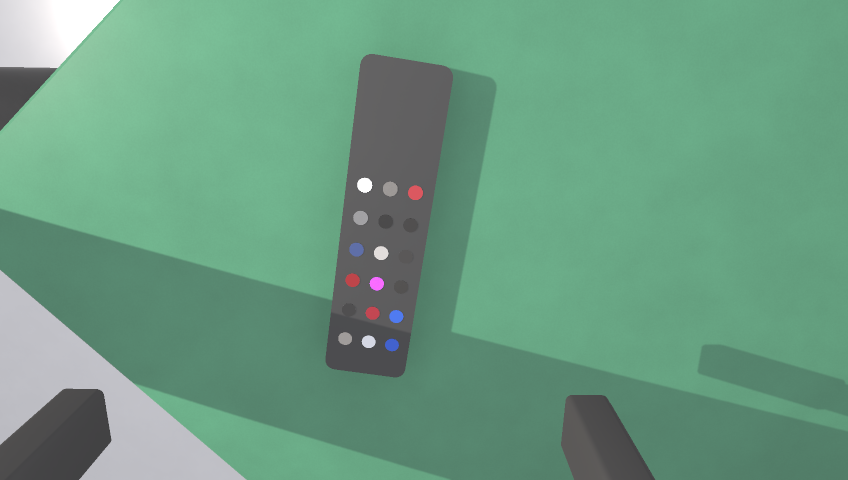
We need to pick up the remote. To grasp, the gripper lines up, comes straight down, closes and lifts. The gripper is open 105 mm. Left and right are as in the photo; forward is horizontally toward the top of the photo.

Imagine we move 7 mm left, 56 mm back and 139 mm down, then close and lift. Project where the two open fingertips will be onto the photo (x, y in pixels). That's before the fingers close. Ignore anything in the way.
(261, 348) and (471, 351)

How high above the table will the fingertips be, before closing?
22 mm

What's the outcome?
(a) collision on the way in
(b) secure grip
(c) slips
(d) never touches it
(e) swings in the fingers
d

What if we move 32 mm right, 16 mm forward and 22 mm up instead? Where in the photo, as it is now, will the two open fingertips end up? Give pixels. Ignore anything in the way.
(203, 409) and (767, 415)

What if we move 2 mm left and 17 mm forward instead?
(88, 348) and (560, 354)

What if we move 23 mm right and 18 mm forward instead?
(199, 344) and (670, 351)

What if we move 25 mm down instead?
(158, 361) and (540, 366)

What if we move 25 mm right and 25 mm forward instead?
(203, 315) and (681, 322)

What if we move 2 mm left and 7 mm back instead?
(104, 443) and (551, 448)
